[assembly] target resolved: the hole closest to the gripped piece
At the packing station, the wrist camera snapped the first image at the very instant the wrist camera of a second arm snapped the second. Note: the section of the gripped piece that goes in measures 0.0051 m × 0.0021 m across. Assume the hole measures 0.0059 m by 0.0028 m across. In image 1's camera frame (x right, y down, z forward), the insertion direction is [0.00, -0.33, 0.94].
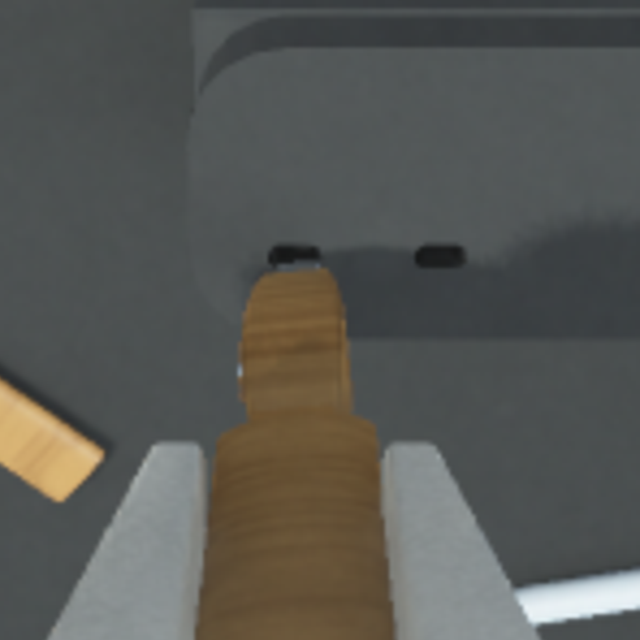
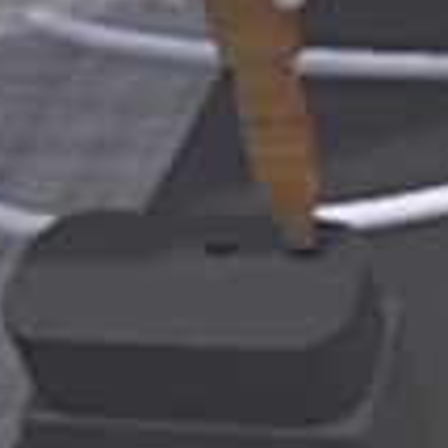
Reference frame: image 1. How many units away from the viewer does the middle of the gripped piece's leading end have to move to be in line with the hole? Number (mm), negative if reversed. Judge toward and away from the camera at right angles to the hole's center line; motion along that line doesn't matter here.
-1
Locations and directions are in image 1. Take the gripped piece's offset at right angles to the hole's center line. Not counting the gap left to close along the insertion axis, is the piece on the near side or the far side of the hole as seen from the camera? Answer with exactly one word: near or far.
far
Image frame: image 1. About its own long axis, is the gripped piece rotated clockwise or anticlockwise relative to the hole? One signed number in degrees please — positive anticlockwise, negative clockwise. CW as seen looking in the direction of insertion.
7
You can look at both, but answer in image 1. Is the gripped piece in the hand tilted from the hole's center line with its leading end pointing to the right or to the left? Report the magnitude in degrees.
0 degrees
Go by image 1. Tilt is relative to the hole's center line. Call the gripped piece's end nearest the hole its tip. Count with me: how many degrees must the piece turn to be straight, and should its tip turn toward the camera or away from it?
2 degrees, away from the camera.
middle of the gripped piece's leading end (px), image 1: (297, 270)
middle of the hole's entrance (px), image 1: (294, 257)
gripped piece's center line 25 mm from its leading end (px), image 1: (296, 368)
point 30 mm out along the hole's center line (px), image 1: (294, 364)
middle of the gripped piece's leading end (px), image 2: (304, 243)
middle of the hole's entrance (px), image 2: (305, 253)
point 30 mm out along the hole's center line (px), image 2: (269, 116)
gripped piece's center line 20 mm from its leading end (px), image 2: (282, 152)
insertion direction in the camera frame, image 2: [0.08, 0.67, 0.74]
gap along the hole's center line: 1 mm
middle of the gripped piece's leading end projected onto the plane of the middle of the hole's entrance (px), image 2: (305, 248)
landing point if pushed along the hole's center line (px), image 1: (297, 267)
